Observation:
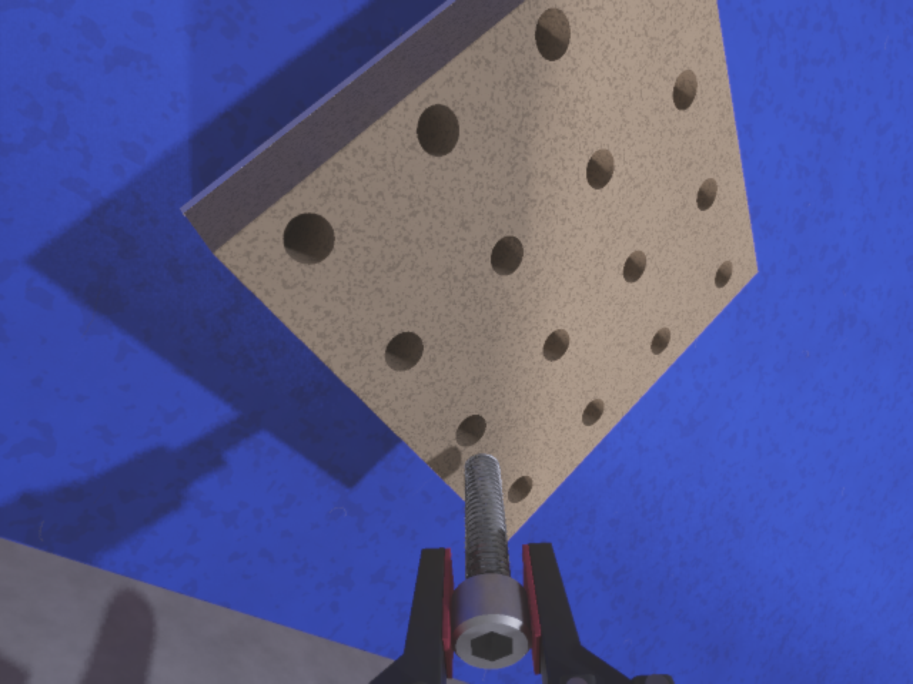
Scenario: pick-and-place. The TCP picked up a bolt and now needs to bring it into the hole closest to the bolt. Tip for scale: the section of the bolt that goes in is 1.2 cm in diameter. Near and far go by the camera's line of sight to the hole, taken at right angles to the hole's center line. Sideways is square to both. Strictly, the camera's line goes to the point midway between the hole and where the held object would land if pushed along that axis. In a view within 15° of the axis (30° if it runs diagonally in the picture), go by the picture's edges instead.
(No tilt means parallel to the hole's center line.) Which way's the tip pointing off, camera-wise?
Away from the camera.

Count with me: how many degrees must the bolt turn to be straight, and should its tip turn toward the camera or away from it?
19 degrees, toward the camera.

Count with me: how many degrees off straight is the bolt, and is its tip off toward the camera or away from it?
19 degrees, away from the camera.

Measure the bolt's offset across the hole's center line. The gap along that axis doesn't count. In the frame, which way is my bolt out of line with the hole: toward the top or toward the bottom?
bottom

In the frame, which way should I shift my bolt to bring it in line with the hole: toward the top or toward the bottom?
top

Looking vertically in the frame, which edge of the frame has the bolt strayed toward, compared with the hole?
The bottom edge

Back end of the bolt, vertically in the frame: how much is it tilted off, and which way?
26°, down

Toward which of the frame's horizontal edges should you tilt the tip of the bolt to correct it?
Toward the bottom edge
